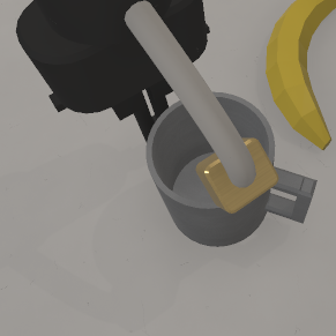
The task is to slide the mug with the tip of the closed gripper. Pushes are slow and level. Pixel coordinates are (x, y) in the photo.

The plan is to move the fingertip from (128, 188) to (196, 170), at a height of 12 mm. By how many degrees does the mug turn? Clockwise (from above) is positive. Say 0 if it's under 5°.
35
